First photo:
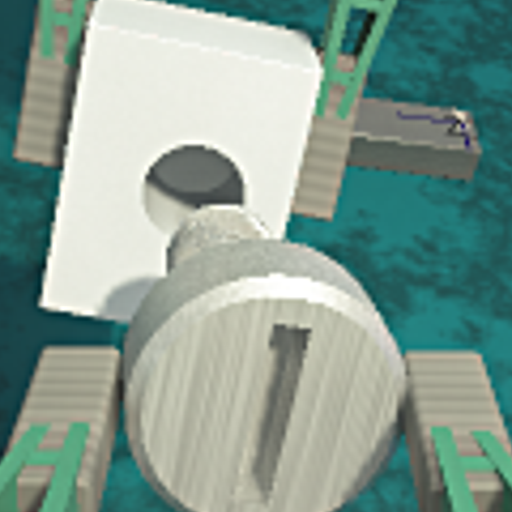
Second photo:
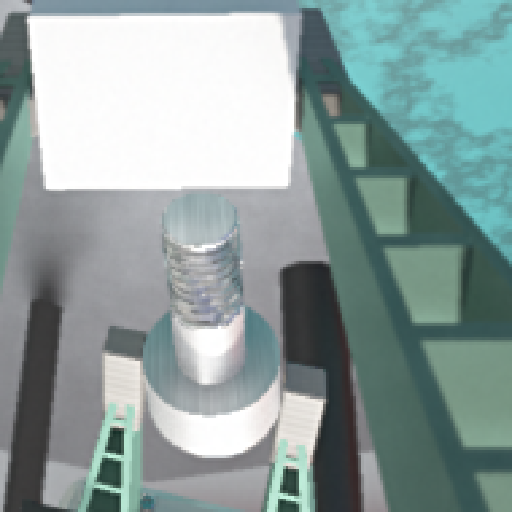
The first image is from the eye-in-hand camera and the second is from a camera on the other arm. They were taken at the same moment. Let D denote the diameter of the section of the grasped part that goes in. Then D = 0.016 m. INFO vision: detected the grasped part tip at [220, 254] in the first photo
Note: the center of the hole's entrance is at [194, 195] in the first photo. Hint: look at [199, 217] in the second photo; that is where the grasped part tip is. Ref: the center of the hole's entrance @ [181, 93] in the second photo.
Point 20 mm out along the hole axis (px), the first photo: [194, 236]
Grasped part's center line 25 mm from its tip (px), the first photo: [240, 318]
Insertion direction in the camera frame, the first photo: [-0.04, -0.38, 0.92]
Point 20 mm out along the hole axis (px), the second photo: [181, 176]
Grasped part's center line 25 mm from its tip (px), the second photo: [206, 307]
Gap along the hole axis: 0.030 m
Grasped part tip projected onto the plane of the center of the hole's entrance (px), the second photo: [201, 97]
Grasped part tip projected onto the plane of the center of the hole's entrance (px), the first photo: [217, 191]

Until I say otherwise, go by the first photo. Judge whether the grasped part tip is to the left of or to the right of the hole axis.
Right

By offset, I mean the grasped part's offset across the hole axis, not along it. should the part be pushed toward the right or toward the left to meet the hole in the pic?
toward the left

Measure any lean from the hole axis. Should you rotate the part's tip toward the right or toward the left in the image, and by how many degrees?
Toward the right, 5°

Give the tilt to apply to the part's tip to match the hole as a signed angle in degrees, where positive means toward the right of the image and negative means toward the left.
+5°

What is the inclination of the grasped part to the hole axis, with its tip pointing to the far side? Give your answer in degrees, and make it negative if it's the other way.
2

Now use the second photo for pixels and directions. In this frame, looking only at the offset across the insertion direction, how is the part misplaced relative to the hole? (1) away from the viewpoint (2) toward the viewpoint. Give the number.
2

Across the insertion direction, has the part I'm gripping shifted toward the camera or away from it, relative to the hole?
It has shifted toward the camera.

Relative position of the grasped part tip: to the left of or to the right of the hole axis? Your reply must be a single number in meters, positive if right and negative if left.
0.004

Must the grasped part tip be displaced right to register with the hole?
No
